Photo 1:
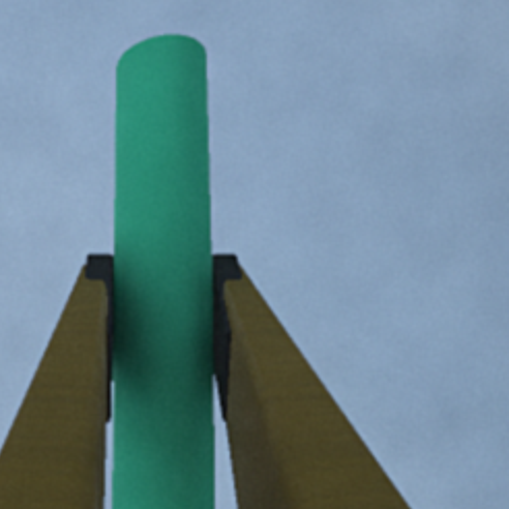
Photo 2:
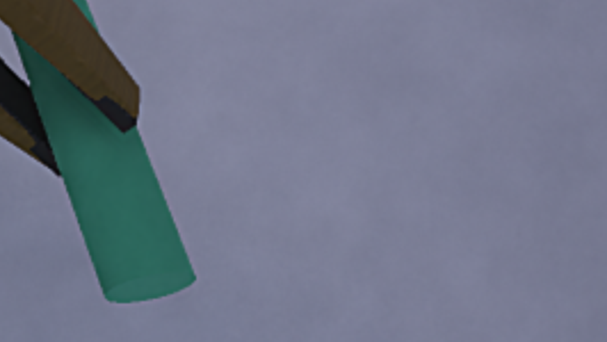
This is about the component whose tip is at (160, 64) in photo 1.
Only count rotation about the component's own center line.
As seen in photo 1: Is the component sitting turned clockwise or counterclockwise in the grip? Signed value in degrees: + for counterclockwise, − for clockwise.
-13
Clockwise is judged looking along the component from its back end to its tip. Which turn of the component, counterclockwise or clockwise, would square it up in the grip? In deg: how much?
Counterclockwise, 13°
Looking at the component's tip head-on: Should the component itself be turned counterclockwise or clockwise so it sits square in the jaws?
Clockwise
